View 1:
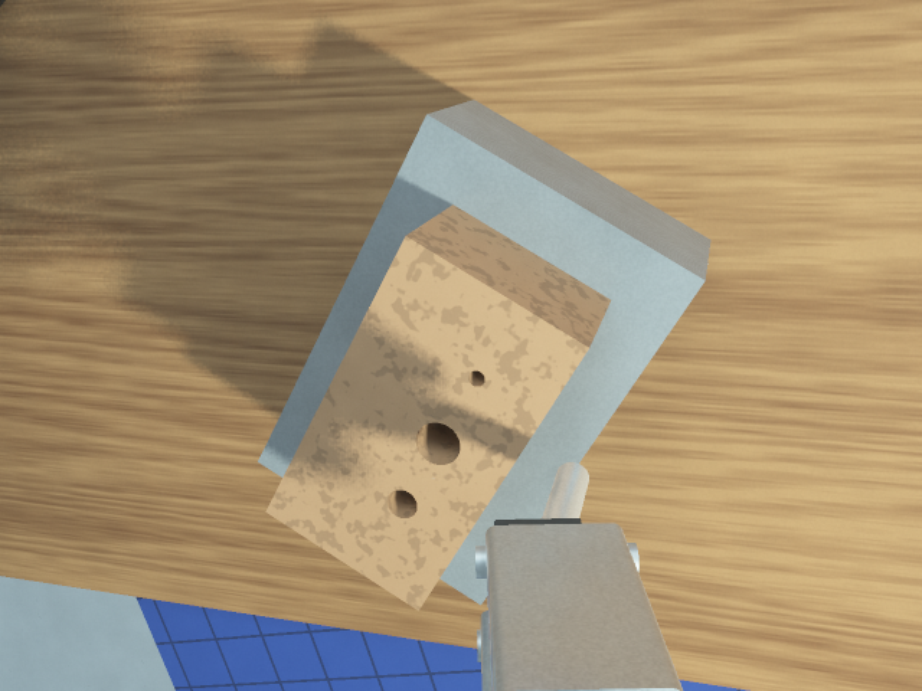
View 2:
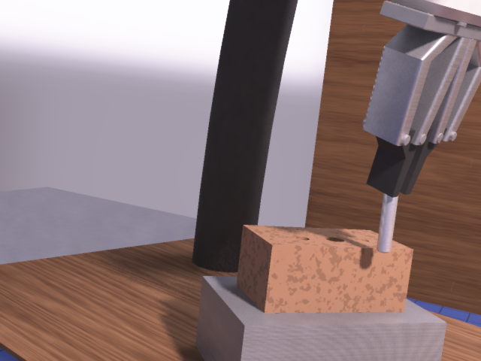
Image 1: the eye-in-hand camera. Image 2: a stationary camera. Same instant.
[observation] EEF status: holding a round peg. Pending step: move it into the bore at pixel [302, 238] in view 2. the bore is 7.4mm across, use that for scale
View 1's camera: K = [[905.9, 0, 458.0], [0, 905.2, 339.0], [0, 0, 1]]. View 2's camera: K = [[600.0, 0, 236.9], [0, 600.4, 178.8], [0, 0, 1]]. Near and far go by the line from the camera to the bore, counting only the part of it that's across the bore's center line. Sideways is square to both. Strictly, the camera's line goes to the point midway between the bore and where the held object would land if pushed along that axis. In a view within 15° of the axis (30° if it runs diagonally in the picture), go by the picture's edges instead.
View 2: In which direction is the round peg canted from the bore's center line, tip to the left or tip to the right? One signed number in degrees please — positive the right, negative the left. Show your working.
Tip at (383, 251)
20 mm back along its center line: (388, 212)
If it were straight, that would be at (388, 212)
The difference has a component of 0.4 px to the left
At about 2.1 px/mm, that's 0.4 / 2.1 = 0.2 mm
Its rear end leans asin(0.2 / 20) = 1° that way, so its tip points to the right
Answer: 1

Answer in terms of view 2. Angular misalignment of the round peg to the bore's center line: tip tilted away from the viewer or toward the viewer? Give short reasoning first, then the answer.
If it were straight, the round peg would be seen about 78° from end-on
It's seen about 75° from end-on
Its rear end leans 78 - 75 = 3° toward the viewer, so its tip points away from the viewer
Answer: away

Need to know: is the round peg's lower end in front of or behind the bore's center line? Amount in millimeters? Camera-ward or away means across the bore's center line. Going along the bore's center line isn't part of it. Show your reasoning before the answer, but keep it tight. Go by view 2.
View 2: tip at (383, 251), bore at (302, 238)
View 1: tip at (573, 474), bore at (402, 504)
Let g be the gap along the axis, d the offset away from view 2's camera, and s the offset to the right in view 2
s ≈ 40.9 mm
In view 2 it looks -1.1 mm out along the axis: 0.98 g + 0.21 d - 0.01 s = -1.1
In view 1 it looks 26.2 mm across the axis (right is positive): -0.9 d + 0.44 s = 26.2
Solving: g = 1.2 mm, d = -9.1 mm
Answer: in front, 9.1 mm
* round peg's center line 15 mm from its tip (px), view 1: (562, 512)
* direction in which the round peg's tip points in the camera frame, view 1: [0.26, -0.37, 0.89]
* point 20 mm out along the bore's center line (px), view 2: (307, 200)
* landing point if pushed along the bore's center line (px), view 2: (382, 254)
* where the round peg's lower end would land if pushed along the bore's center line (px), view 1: (574, 471)

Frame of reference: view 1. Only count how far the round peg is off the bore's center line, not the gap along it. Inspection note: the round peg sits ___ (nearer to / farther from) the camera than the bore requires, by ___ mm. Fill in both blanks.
Nearer to, 29.2 mm
